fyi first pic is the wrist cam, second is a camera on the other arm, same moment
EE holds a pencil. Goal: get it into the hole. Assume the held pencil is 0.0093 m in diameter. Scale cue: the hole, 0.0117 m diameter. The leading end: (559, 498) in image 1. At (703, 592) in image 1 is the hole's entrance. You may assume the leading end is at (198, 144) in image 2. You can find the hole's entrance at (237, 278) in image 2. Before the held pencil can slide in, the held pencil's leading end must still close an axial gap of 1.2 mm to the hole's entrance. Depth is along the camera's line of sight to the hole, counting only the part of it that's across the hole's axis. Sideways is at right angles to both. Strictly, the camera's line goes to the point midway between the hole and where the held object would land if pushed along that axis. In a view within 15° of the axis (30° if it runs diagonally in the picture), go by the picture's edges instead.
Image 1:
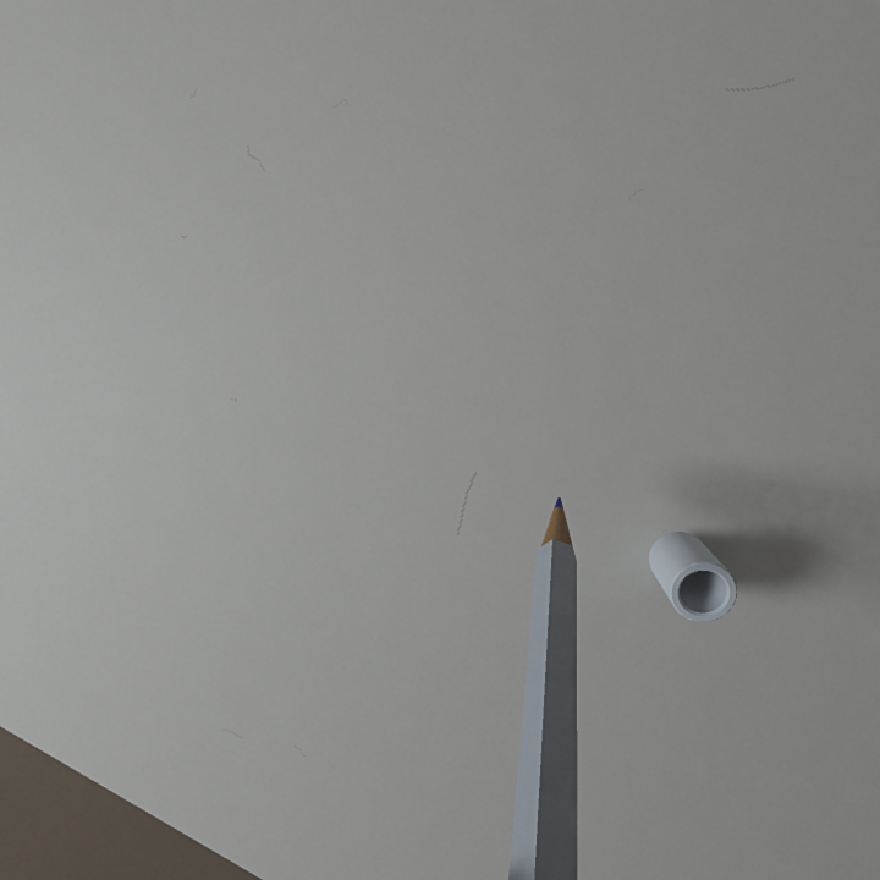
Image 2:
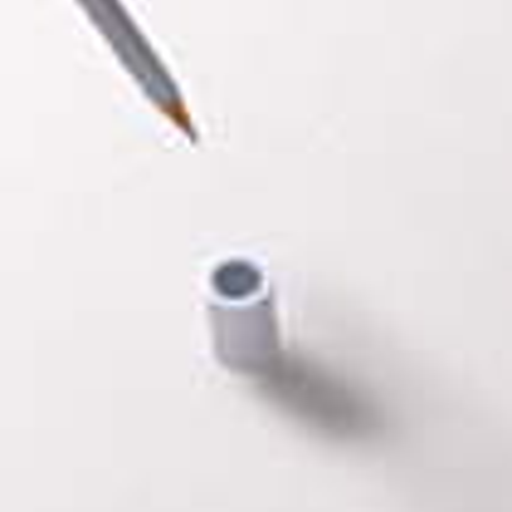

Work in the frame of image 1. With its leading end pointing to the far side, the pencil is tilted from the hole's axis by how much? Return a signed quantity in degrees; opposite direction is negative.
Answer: -15

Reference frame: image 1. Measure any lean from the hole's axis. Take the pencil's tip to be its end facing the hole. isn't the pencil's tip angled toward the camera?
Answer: yes

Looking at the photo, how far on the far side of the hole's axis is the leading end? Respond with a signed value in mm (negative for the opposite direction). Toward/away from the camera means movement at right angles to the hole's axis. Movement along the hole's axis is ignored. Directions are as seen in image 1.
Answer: -40

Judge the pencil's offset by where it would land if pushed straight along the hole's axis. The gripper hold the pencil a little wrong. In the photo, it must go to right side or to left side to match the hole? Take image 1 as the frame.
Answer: Right side

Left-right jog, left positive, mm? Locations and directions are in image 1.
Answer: -20 mm
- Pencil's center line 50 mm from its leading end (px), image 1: (552, 654)
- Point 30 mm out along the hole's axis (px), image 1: (749, 653)
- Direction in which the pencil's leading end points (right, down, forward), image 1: [0.19, -0.49, 0.85]
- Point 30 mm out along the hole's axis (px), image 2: (228, 184)
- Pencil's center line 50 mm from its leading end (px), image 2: (111, 20)
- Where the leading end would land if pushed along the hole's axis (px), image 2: (198, 147)
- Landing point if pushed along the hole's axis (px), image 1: (558, 497)

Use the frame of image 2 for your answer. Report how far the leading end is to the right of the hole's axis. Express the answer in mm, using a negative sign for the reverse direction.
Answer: -6

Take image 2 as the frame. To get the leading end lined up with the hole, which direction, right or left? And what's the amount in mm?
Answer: Right, 6 mm
